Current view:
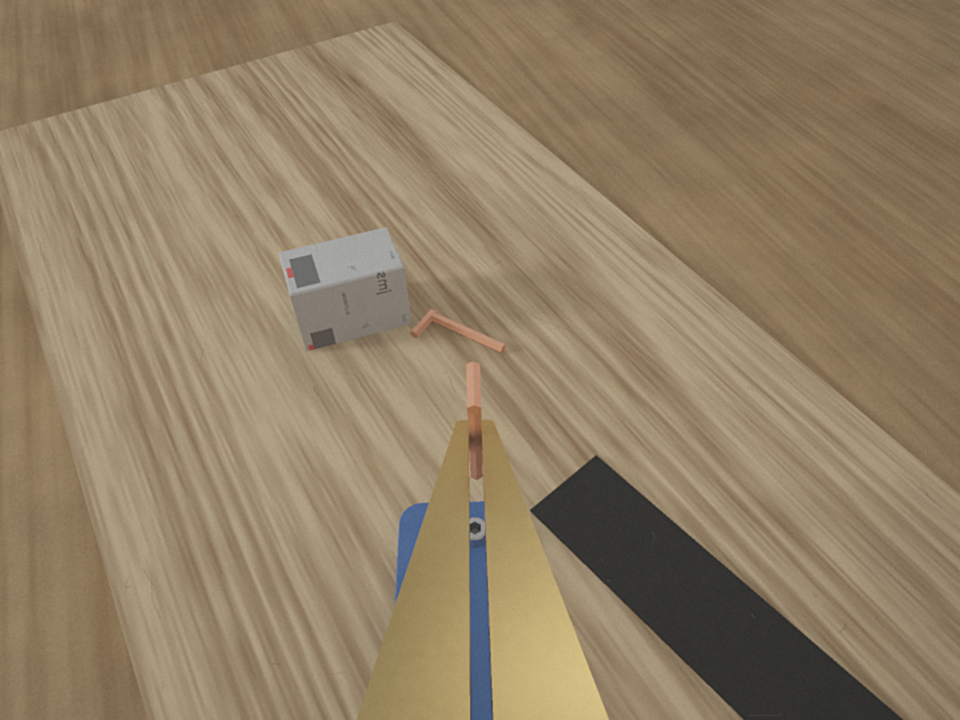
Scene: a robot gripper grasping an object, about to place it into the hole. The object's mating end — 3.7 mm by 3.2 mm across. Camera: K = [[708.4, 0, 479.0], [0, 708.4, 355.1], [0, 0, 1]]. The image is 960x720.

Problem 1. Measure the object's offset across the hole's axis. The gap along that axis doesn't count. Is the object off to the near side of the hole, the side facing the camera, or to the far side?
far
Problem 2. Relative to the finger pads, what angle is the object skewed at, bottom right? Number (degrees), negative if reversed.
0
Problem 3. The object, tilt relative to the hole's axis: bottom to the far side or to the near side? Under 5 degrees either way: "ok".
ok
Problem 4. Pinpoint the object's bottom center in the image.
[476, 474]
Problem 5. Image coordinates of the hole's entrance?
[474, 527]
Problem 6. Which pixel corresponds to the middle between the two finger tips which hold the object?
[475, 425]
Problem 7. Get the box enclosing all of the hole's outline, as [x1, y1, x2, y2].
[468, 521, 481, 534]
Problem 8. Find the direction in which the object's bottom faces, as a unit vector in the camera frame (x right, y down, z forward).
[0.02, 0.65, 0.76]
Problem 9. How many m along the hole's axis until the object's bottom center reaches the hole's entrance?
0.0227 m
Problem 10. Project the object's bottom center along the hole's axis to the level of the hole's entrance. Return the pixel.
[477, 515]
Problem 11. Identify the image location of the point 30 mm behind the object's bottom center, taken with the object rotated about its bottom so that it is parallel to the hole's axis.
[475, 406]
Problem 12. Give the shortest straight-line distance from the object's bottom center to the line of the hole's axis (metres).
0.0038 m
